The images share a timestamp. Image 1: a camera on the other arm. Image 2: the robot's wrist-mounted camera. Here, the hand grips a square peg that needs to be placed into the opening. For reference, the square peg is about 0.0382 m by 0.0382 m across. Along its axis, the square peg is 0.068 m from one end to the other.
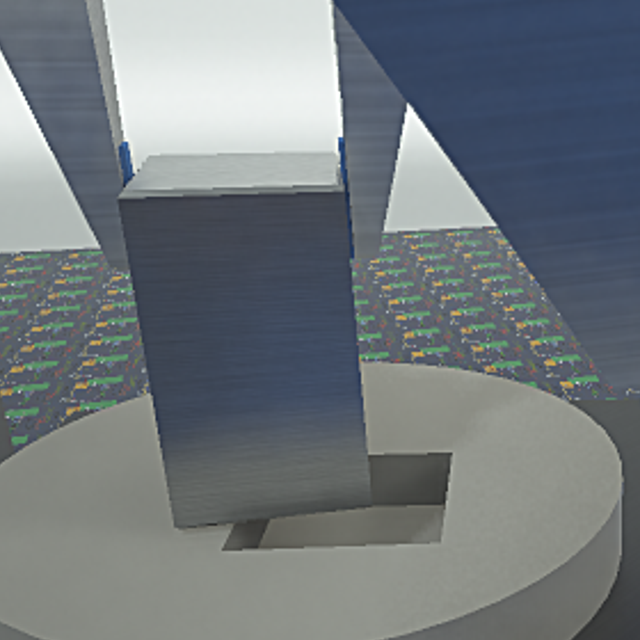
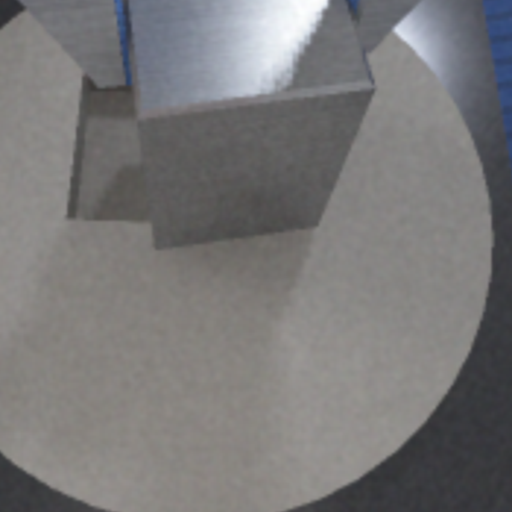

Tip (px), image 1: (278, 479)
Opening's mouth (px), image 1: (347, 497)
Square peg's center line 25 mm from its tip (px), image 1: (264, 374)
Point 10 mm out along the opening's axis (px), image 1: (343, 455)
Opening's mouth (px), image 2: (160, 140)
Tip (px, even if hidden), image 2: (223, 164)
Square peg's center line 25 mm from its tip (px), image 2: (227, 118)
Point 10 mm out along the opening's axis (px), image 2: (158, 122)
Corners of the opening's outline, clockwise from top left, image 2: (84, 65), (245, 69), (244, 225), (65, 219)
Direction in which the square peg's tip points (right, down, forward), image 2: [0.00, 0.48, 0.88]
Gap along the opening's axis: 1 mm
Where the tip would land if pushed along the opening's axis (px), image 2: (222, 167)
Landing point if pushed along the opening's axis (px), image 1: (278, 485)
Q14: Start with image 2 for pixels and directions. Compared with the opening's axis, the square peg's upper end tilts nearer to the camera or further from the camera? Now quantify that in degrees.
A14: 0.0°
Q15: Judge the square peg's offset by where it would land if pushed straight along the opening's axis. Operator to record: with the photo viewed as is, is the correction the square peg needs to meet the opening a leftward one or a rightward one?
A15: Leftward
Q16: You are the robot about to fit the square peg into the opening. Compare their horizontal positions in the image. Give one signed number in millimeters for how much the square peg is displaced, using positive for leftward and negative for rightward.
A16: -16 mm
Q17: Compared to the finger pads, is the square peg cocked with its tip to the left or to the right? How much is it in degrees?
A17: 0.1° right
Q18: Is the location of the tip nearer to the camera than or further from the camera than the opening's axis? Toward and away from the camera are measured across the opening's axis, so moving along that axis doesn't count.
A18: Nearer
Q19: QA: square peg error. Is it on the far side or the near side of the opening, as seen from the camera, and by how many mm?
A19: Near side, 7 mm
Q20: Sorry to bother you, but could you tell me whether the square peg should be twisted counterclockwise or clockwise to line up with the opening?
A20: Clockwise
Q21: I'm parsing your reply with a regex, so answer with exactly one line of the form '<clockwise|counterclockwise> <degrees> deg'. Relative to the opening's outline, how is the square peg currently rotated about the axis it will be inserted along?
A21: counterclockwise 10.4 deg
